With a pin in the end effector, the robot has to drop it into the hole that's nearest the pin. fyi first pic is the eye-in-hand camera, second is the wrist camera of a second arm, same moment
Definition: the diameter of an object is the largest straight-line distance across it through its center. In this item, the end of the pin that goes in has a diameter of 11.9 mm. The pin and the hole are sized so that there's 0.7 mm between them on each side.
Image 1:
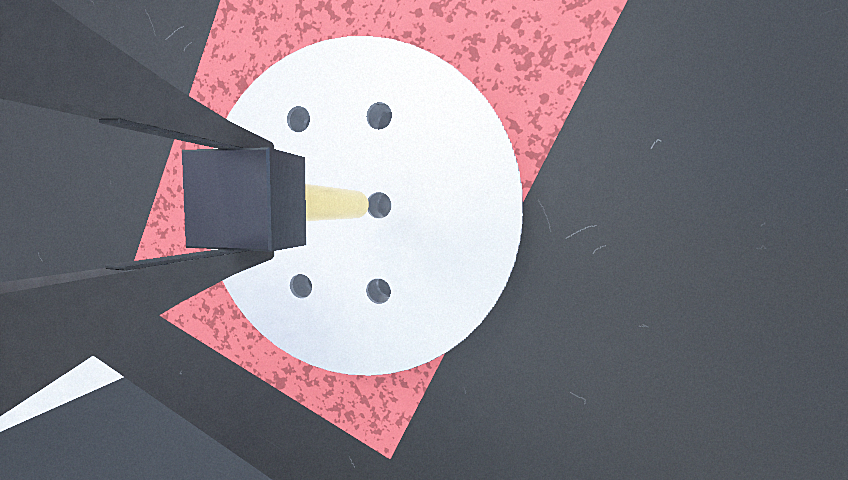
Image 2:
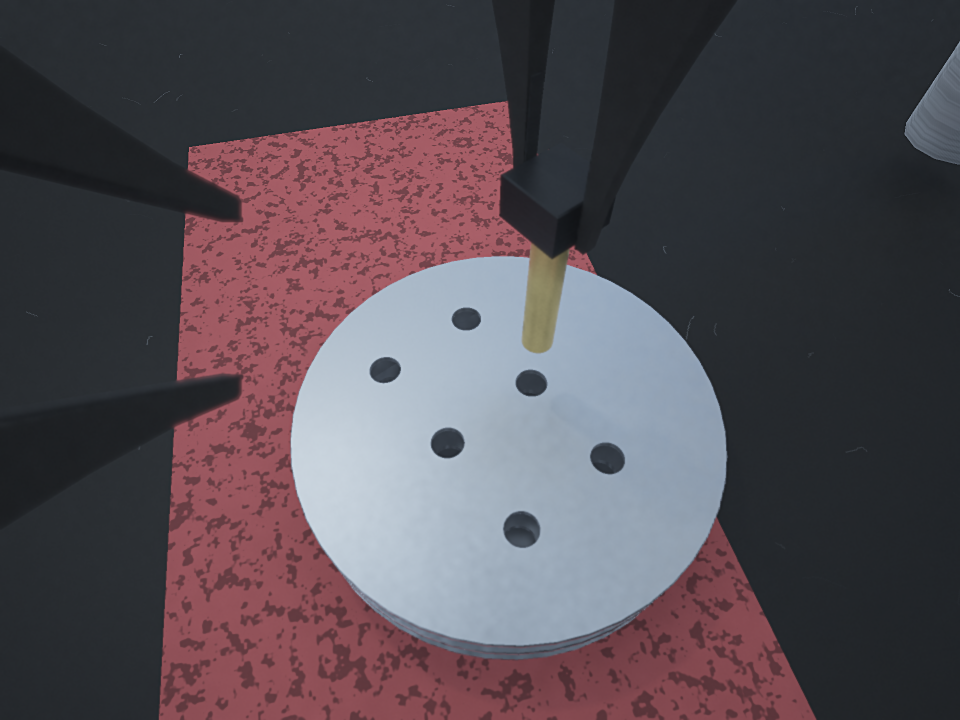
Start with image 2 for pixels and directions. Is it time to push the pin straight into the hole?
Yes. It's lined up and straight, so guide it straight in.
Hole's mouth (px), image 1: [378, 205]
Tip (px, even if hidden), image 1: [356, 204]
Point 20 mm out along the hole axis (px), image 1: [363, 204]
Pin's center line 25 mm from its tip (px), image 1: [329, 203]
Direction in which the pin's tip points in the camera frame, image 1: [0.21, -0.08, 0.97]
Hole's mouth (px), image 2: [531, 382]
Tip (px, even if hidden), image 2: [536, 343]
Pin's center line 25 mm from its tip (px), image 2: [542, 299]
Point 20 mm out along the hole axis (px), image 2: [535, 355]
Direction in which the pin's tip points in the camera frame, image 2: [0.00, 0.56, 0.83]
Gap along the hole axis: 28.1 mm
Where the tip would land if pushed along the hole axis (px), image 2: [531, 382]
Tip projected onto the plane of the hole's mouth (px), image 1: [378, 205]
